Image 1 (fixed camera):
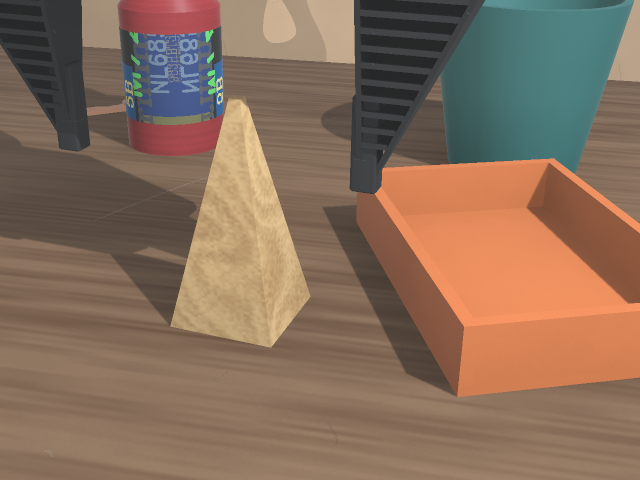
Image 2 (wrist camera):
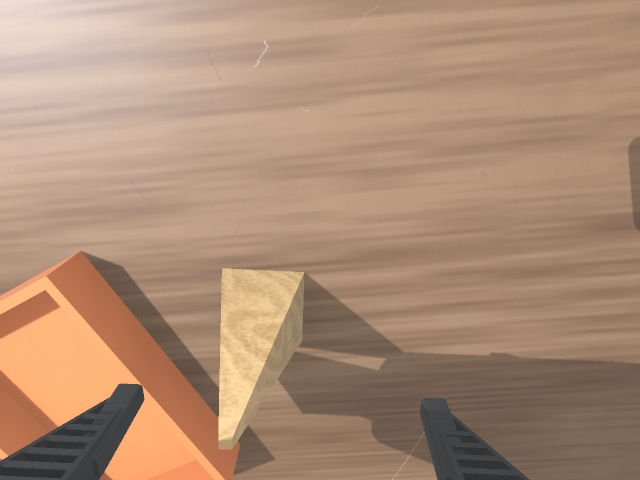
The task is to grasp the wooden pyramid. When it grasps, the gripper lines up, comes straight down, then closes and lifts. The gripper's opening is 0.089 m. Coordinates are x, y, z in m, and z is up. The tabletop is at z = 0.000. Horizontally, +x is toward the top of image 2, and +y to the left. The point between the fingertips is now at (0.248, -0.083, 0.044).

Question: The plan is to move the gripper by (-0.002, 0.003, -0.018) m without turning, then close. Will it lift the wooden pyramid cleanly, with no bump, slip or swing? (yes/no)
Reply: yes

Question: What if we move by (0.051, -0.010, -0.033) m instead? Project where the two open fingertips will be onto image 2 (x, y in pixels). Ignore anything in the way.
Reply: (188, 207) and (442, 219)

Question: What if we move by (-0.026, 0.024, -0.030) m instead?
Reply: (125, 388) and (340, 398)
